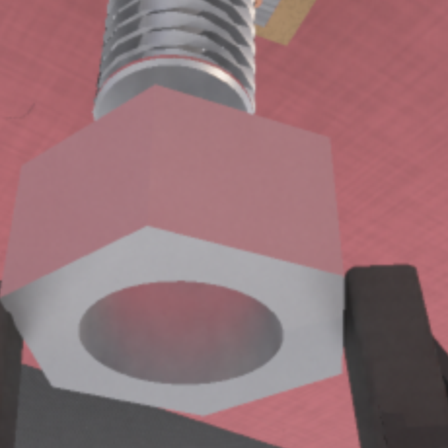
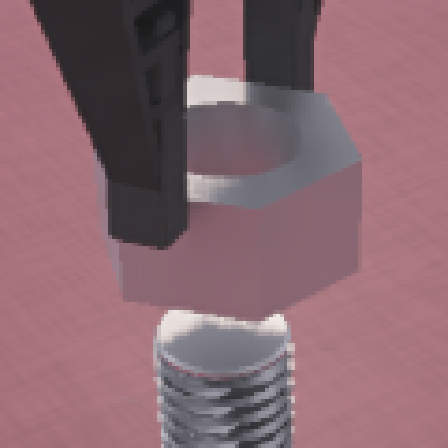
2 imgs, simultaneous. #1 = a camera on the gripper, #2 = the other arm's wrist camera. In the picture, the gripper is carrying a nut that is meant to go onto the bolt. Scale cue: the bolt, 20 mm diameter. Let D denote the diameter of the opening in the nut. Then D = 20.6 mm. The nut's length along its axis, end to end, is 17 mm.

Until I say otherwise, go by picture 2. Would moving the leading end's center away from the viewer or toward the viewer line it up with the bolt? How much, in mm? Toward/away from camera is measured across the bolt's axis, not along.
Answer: Toward, 1.5 mm
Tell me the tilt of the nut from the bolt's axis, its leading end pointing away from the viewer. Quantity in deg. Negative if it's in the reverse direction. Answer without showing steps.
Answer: -1
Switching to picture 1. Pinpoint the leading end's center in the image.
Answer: (184, 206)
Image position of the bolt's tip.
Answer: (173, 123)
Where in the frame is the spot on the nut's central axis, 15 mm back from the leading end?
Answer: (180, 321)
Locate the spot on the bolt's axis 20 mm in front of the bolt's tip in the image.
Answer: (162, 259)
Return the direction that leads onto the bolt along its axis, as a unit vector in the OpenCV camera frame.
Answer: [0.07, -0.83, 0.55]
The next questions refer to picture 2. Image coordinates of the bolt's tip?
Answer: (222, 331)
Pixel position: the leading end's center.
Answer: (228, 250)
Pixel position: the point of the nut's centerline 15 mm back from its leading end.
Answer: (225, 152)
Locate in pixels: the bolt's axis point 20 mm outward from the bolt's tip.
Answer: (217, 208)
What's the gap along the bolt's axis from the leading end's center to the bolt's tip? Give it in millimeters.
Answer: 12.3 mm
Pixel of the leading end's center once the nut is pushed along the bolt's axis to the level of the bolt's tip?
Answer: (231, 324)
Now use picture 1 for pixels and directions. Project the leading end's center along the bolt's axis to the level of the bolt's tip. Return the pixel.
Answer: (188, 126)
